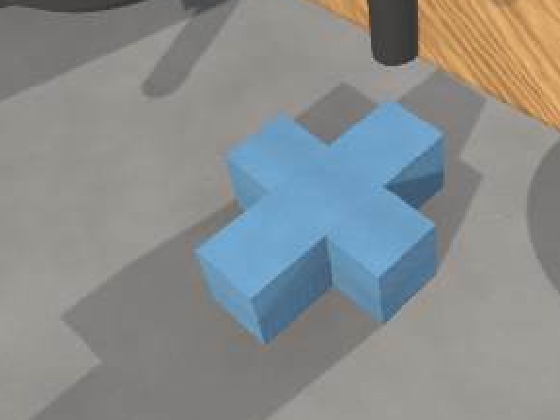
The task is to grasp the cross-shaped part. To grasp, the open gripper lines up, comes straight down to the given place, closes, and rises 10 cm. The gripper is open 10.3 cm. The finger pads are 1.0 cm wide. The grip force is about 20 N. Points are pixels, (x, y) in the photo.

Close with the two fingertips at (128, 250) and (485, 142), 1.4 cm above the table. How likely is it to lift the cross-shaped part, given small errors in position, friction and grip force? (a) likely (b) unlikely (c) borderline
a
